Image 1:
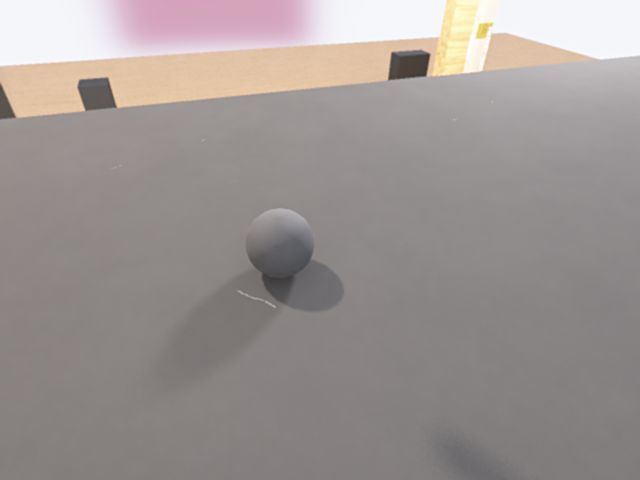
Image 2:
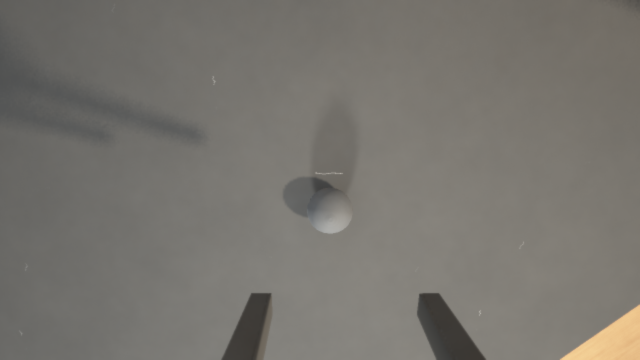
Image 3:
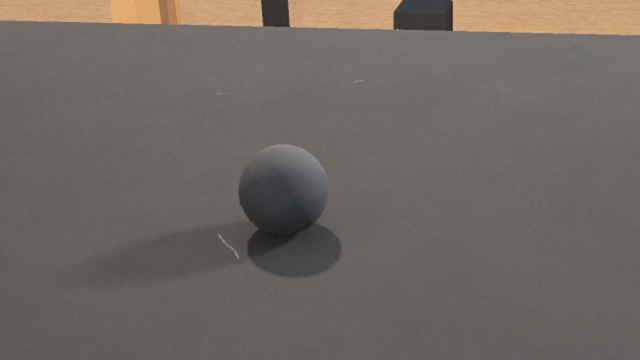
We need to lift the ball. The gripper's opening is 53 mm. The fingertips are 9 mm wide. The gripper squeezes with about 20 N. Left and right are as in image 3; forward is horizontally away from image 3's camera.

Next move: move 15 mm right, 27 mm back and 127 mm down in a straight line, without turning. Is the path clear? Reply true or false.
false
